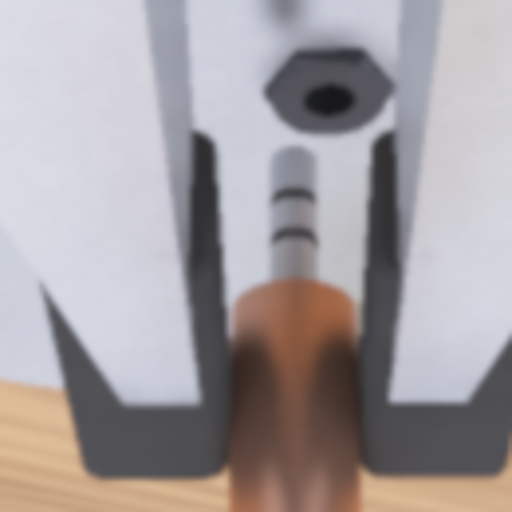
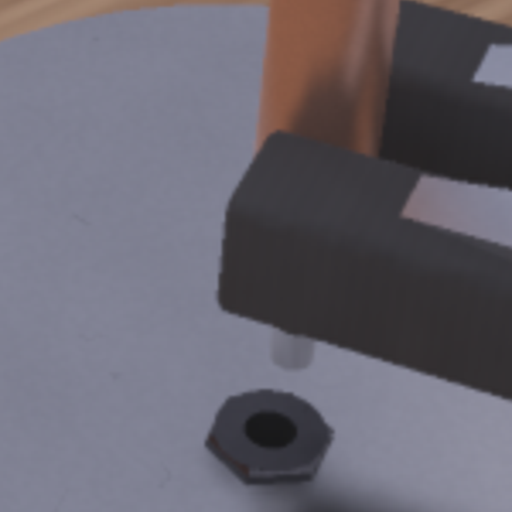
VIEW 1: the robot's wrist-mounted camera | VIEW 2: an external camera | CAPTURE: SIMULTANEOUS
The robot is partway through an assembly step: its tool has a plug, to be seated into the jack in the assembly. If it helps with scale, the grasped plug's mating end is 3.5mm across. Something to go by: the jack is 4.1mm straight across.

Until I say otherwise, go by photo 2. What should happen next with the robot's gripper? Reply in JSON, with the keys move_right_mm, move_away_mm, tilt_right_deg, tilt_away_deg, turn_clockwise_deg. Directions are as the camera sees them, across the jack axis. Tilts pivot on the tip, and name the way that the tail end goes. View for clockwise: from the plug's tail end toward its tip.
{"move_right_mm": -1.0, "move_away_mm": -2.8, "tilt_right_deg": -1, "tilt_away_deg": -2, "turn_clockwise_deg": 0}
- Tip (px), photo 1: (293, 154)
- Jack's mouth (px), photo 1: (329, 100)
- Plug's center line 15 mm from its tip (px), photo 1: (294, 324)
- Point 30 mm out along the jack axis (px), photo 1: (350, 445)
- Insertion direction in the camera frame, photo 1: [-0.03, -0.88, 0.47]
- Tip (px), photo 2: (290, 360)
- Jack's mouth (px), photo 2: (270, 430)
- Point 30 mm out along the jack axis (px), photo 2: (300, 141)
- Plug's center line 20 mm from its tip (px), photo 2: (314, 162)
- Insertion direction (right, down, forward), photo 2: [0.03, 0.77, 0.64]
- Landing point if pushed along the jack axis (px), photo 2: (285, 406)
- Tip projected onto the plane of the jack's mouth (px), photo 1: (291, 99)
